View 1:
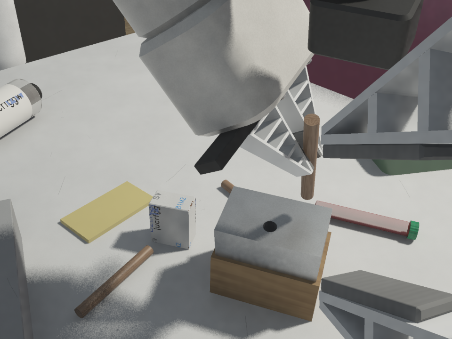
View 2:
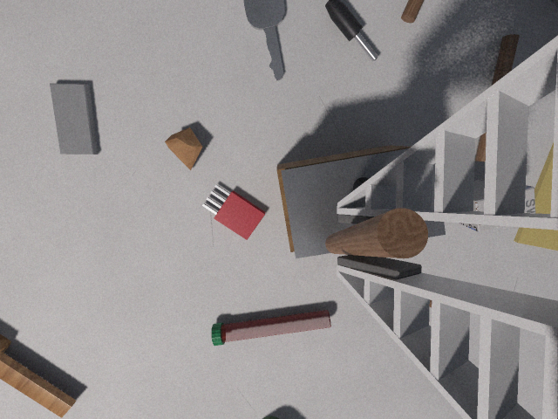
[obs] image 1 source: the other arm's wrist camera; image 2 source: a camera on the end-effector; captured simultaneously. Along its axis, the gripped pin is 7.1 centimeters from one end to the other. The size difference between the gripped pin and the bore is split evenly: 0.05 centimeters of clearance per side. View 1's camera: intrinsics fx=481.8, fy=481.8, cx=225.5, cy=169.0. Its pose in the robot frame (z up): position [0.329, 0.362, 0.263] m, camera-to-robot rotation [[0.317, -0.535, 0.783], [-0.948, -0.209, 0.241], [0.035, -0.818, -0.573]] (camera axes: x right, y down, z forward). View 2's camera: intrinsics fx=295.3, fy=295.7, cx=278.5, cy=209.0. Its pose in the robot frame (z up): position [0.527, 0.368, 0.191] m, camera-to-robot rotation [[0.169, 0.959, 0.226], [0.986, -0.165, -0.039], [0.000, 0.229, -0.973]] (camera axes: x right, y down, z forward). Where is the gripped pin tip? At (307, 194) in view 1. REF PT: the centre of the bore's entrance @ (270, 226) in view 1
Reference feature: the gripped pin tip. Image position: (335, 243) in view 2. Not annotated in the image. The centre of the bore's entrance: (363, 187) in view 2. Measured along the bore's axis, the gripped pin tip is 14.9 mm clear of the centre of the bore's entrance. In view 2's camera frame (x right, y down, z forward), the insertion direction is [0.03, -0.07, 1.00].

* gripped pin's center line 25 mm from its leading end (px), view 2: (347, 241)
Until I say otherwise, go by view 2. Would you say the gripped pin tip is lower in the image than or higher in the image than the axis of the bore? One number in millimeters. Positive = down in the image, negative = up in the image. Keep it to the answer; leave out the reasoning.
22.4
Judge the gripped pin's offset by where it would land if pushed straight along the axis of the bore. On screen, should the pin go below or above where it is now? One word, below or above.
above
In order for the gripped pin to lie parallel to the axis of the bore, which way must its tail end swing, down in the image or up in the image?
down
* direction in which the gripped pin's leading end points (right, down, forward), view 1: [0.10, 0.57, 0.81]
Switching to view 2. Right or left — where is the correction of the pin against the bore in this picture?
Right
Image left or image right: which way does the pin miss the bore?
Image left
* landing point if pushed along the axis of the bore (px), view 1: (304, 210)
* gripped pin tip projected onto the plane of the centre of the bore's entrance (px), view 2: (330, 237)
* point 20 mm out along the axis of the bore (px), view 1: (271, 205)
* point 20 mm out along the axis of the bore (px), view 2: (377, 186)
